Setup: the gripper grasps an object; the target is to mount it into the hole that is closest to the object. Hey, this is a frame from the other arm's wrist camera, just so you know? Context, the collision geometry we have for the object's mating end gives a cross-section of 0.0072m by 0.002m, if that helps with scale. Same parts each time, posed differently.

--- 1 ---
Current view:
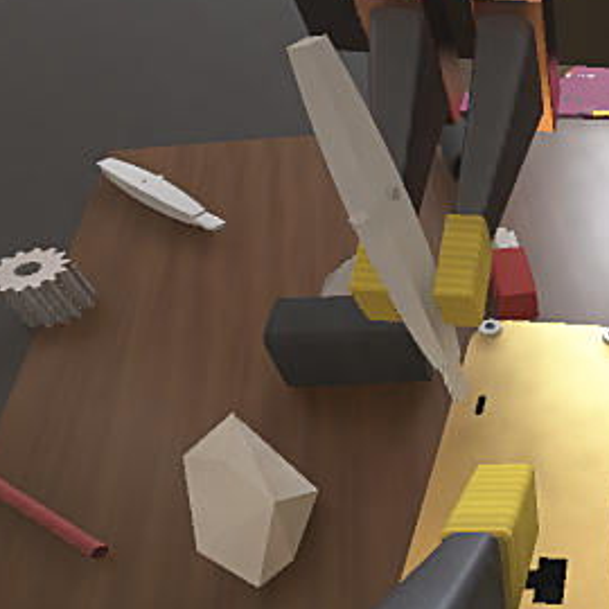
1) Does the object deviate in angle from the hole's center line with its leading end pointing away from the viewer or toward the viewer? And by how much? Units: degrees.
Toward, 9°

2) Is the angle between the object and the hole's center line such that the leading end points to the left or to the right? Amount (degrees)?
Right, 9°

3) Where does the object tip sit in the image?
(463, 395)

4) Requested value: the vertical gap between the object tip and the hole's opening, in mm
10.4 mm

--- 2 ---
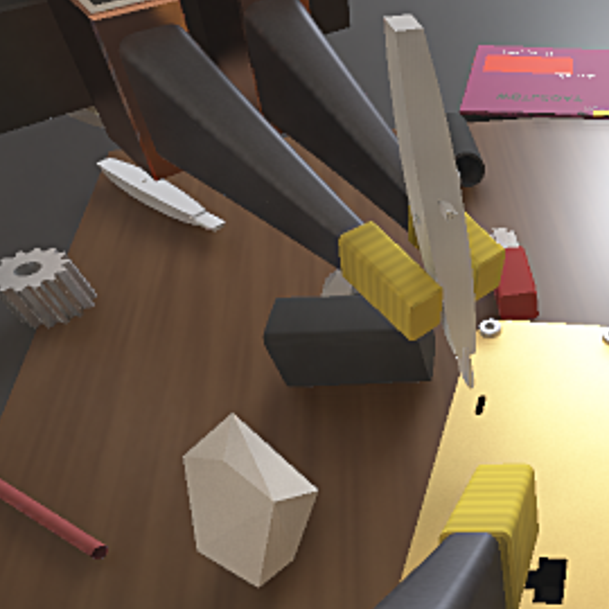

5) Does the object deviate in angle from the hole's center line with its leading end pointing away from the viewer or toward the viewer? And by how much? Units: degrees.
Away, 1°

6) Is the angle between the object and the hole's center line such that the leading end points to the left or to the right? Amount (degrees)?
Left, 2°

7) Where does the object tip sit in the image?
(468, 381)

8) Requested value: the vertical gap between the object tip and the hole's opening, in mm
14.4 mm

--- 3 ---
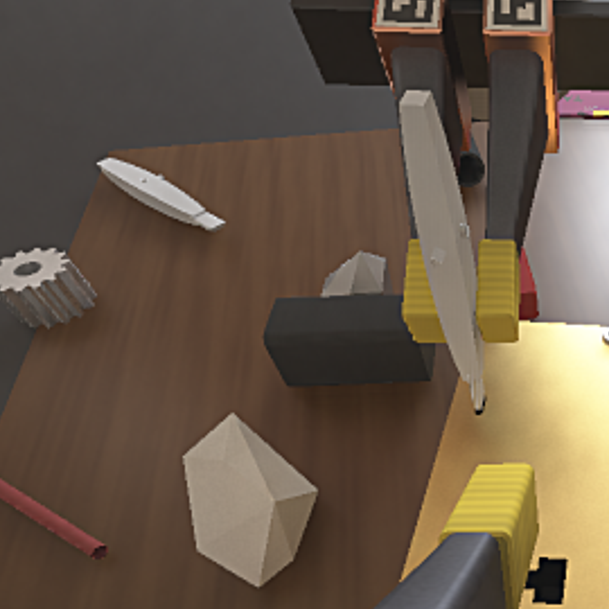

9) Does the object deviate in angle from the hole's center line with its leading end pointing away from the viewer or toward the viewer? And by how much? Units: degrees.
0°

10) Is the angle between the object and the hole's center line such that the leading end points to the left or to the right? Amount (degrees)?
0°

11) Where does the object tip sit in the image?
(480, 402)

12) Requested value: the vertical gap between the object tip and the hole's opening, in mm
1.0 mm

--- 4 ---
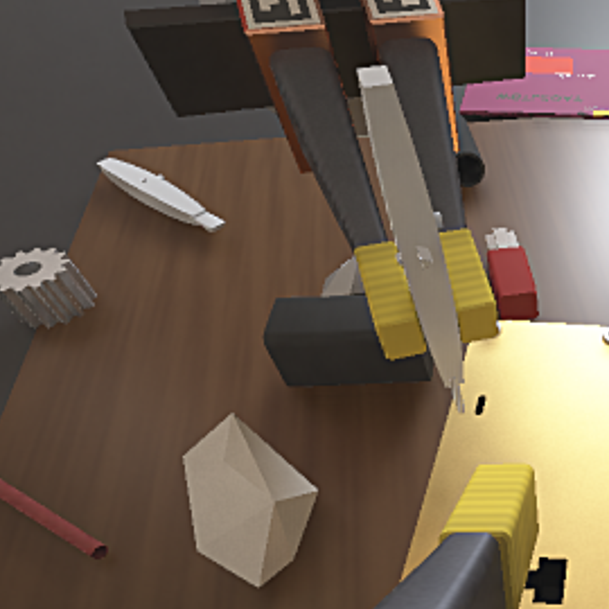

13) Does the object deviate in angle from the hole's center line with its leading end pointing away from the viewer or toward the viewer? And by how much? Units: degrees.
Away, 4°

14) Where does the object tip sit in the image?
(459, 405)

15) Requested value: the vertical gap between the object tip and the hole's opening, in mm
10.7 mm
